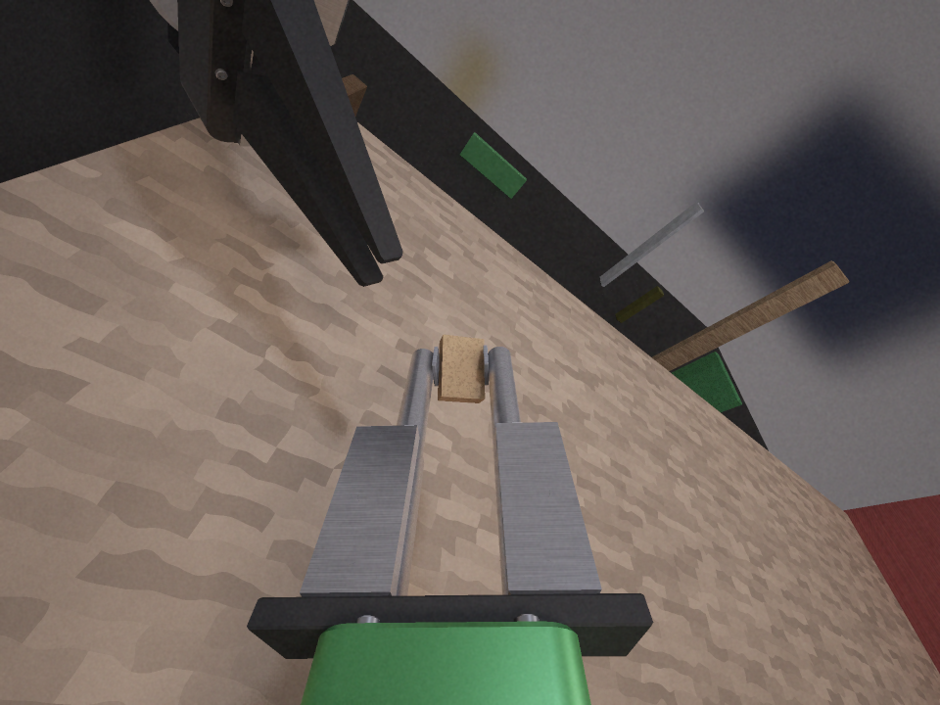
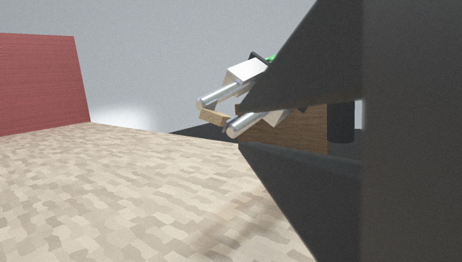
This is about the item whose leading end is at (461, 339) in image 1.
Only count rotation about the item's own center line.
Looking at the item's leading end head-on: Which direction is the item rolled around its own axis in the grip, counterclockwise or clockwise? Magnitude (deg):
18° counterclockwise
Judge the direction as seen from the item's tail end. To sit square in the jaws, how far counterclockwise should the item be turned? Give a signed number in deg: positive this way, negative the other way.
+18
